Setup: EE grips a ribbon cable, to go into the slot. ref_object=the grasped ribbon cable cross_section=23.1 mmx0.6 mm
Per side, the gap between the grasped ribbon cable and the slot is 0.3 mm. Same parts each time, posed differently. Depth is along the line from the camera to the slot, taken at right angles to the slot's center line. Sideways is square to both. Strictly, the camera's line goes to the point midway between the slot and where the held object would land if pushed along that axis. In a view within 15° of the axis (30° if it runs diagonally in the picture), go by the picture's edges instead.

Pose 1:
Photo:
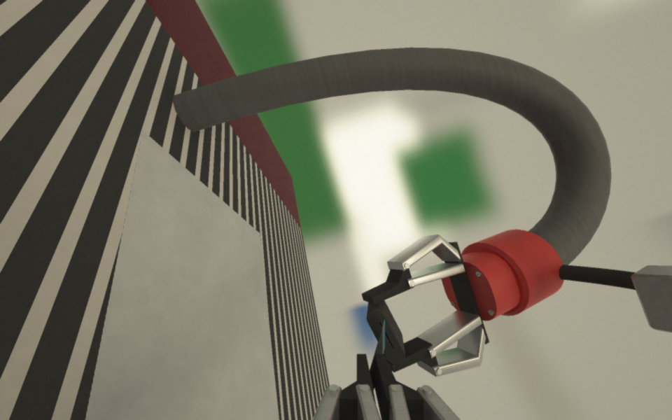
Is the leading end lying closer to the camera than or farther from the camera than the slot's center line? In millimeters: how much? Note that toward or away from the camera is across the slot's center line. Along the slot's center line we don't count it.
3 mm closer
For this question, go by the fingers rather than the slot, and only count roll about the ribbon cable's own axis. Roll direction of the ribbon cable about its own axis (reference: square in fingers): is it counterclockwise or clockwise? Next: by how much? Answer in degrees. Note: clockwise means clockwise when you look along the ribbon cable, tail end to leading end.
2 degrees counterclockwise
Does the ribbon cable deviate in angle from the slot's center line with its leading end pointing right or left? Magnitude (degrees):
11 degrees right
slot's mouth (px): (386, 335)
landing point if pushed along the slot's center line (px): (384, 331)
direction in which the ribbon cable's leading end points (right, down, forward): [0.35, -0.19, 0.92]

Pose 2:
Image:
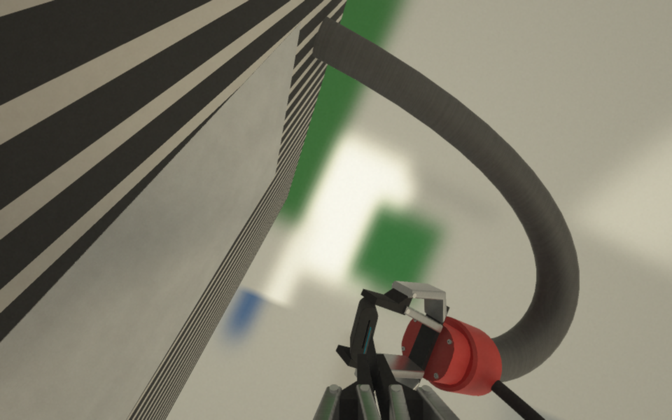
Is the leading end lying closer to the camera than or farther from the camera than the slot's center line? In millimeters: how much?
0 mm
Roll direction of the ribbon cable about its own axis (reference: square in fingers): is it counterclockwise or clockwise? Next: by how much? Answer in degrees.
14 degrees clockwise
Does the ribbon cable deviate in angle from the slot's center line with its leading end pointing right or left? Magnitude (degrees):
0 degrees
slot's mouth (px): (365, 334)
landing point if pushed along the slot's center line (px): (365, 334)
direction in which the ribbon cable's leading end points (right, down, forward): [0.05, 0.03, 1.00]

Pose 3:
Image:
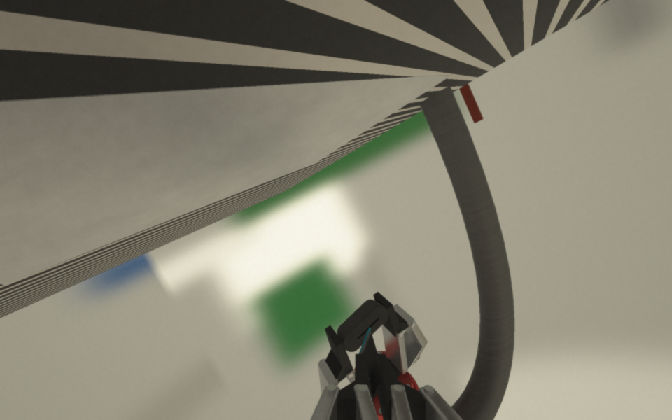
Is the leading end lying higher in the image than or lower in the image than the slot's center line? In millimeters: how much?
6 mm lower
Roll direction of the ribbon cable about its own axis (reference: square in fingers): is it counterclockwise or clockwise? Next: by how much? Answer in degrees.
22 degrees clockwise
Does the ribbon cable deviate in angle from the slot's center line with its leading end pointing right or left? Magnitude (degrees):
10 degrees right
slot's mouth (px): (368, 328)
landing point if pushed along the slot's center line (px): (360, 336)
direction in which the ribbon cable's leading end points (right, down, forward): [0.00, 0.01, 1.00]

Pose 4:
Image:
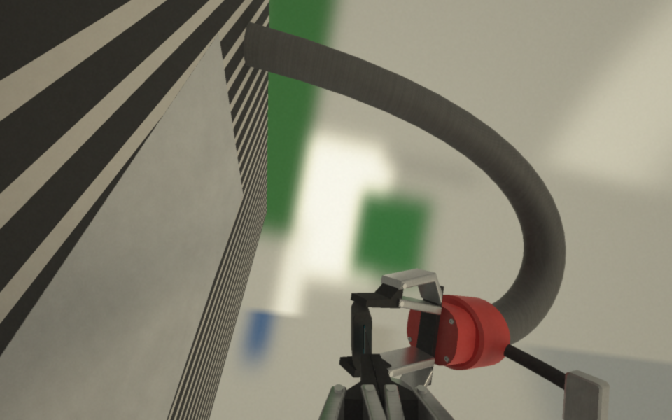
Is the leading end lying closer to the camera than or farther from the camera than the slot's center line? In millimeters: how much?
0 mm
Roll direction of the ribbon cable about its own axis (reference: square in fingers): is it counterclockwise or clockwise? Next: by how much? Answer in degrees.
0 degrees
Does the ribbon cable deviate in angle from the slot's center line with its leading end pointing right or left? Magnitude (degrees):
0 degrees
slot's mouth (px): (364, 340)
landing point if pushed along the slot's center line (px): (364, 340)
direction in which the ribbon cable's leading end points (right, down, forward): [0.00, 0.01, 1.00]

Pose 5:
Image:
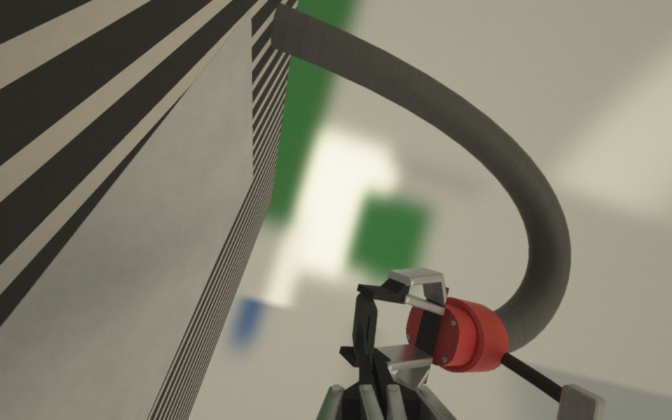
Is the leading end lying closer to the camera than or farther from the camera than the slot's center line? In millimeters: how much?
6 mm farther
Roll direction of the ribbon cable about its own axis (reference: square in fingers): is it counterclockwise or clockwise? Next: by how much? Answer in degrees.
6 degrees counterclockwise
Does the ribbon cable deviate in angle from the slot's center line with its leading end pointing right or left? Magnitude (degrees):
1 degree right
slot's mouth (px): (367, 331)
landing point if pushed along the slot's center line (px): (365, 340)
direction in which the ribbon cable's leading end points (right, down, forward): [0.02, 0.01, 1.00]

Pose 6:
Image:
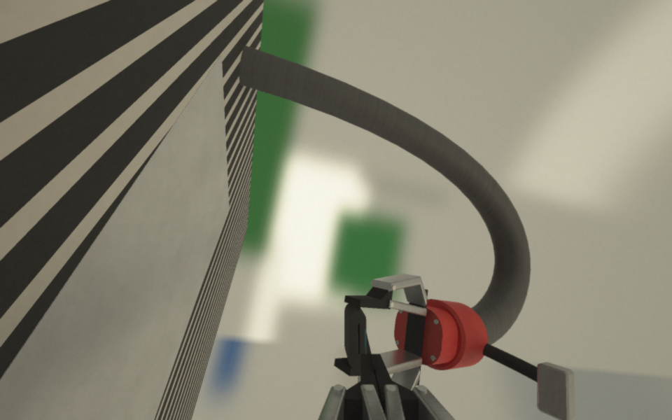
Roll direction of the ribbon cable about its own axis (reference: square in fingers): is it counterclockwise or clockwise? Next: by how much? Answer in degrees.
0 degrees
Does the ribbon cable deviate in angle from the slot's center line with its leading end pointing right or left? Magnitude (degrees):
6 degrees right
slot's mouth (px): (358, 338)
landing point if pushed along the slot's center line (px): (362, 337)
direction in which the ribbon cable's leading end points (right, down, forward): [0.03, 0.09, 1.00]

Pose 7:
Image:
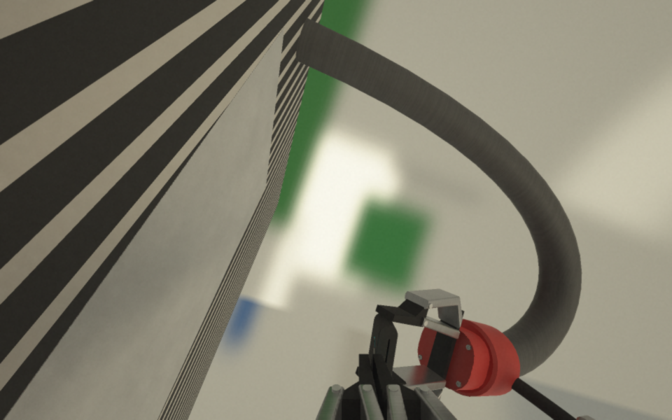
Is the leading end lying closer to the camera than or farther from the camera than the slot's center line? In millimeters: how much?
5 mm closer
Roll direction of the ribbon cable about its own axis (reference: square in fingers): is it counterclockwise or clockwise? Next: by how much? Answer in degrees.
3 degrees clockwise
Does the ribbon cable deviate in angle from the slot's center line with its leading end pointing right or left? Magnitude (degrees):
5 degrees right
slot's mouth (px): (386, 354)
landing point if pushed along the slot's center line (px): (373, 351)
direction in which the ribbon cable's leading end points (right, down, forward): [0.17, 0.24, 0.95]
